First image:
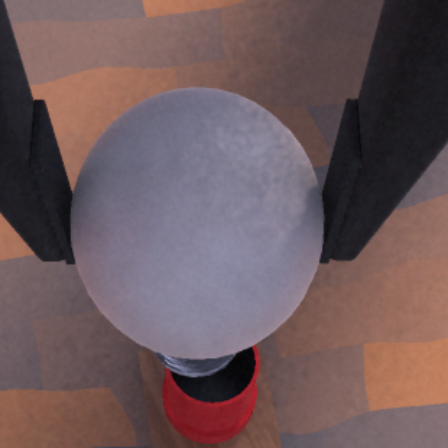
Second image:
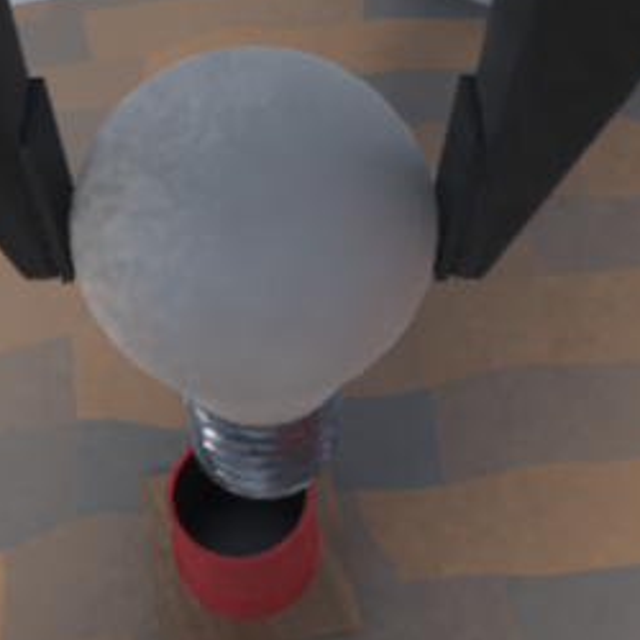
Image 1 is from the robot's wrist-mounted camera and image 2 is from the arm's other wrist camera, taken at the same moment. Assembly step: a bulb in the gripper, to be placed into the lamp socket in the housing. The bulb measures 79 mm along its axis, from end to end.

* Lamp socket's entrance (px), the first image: (212, 361)
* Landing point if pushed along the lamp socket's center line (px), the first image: (193, 365)
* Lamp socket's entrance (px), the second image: (239, 493)
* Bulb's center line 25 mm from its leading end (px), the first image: (195, 297)
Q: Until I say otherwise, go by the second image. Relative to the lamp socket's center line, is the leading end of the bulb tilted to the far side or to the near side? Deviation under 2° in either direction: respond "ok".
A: Near side
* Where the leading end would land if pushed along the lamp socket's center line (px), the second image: (268, 486)
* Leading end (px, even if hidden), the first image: (194, 333)
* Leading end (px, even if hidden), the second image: (265, 437)
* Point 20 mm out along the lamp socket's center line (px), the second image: (233, 452)
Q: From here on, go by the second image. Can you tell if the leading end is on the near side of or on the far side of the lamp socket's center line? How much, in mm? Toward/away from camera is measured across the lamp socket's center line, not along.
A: 0.8 mm to the far side
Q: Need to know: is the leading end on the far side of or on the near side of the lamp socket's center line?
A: Far side
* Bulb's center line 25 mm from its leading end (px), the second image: (261, 357)
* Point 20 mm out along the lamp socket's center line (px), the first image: (214, 334)
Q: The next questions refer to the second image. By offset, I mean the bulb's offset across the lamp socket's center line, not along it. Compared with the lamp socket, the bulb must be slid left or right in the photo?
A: Left
